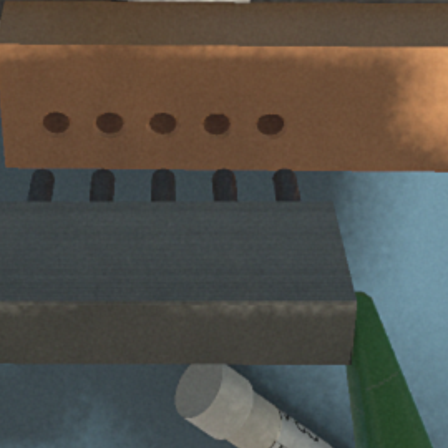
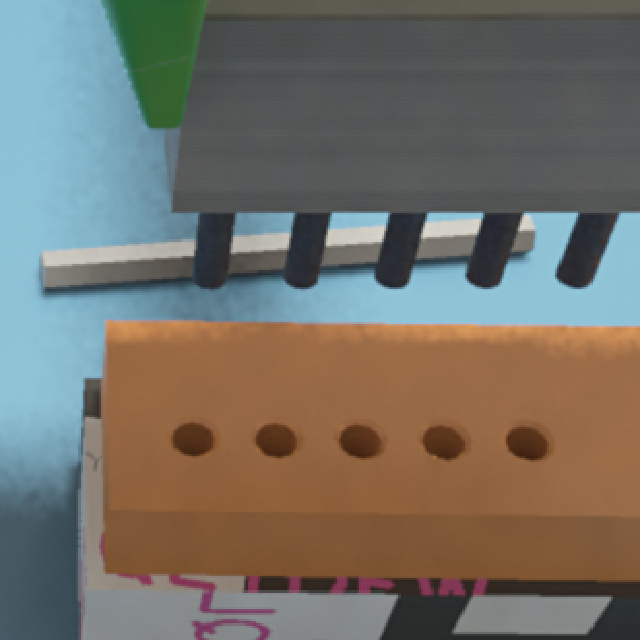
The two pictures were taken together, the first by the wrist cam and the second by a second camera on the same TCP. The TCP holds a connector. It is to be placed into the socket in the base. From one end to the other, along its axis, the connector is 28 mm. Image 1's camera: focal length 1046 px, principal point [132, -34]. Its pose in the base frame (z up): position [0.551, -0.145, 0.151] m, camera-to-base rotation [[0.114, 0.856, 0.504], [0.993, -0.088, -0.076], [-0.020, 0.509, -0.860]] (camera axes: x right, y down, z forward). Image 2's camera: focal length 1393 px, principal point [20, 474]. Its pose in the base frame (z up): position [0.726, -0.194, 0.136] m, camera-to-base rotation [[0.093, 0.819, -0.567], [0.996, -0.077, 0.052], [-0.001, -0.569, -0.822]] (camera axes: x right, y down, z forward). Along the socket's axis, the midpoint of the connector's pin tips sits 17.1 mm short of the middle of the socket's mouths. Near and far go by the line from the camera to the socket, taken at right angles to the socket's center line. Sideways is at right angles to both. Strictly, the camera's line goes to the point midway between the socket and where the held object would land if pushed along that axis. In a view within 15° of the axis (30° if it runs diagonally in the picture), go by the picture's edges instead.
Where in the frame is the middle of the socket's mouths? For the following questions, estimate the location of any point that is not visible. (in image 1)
[163, 125]
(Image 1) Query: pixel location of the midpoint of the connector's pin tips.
[163, 178]
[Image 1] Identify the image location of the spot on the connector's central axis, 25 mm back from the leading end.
[164, 313]
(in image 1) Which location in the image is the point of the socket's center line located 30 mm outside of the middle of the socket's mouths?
[164, 279]
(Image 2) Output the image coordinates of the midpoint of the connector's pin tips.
[391, 277]
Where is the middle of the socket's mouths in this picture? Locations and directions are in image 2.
[361, 438]
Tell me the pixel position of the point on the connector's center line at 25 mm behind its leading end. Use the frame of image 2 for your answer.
[459, 22]
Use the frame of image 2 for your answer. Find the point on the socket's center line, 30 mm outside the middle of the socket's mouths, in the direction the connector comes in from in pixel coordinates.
[437, 211]
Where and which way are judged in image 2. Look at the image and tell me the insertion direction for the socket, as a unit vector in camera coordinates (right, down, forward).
[0.00, 0.57, 0.82]
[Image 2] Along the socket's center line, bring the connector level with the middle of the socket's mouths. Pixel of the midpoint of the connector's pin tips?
[353, 397]
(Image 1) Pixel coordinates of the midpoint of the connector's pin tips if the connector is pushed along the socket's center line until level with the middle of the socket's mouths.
[162, 98]
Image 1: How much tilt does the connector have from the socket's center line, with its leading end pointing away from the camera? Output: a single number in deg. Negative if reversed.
6
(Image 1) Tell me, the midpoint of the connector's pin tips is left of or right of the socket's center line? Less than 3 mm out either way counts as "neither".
neither
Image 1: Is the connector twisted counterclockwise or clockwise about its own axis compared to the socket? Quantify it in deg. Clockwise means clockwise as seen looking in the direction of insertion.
counterclockwise, 1°
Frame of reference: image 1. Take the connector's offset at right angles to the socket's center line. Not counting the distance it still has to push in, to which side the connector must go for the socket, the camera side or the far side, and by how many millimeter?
To the far side, 5 mm.
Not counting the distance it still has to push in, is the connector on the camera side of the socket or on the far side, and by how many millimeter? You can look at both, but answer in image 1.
On the camera side, 5 mm.
